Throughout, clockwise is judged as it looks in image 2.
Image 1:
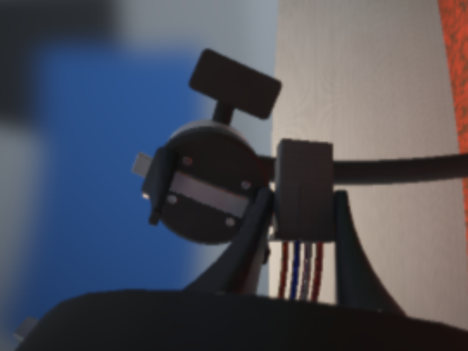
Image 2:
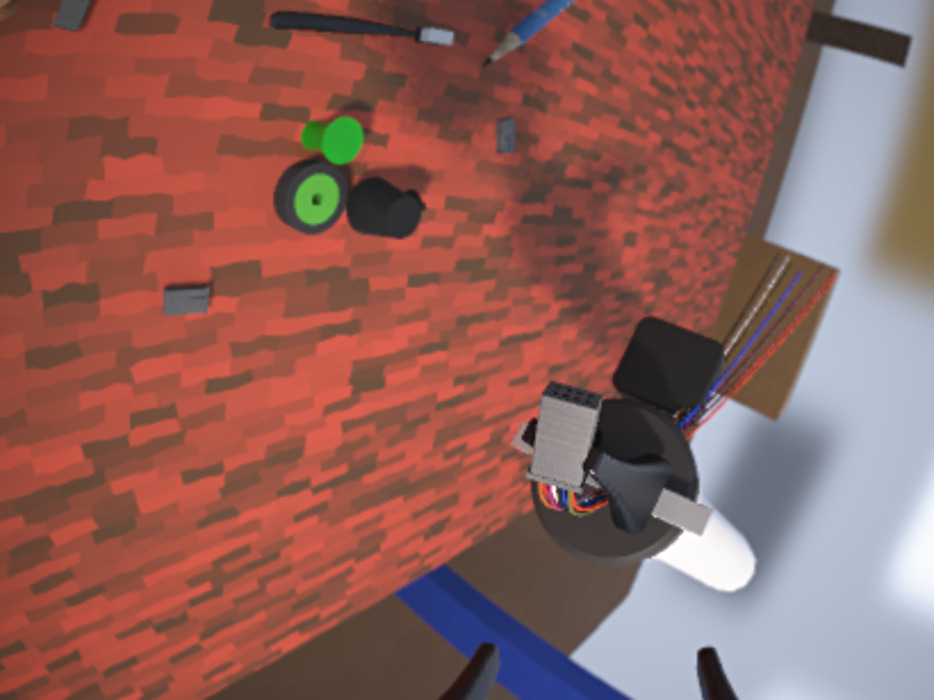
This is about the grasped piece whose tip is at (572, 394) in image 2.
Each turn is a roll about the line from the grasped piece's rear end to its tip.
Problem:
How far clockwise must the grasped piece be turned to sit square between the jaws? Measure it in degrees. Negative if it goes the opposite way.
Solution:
+16
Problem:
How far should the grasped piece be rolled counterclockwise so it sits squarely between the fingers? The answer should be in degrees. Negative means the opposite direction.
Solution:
-16
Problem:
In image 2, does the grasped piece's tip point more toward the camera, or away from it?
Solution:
toward
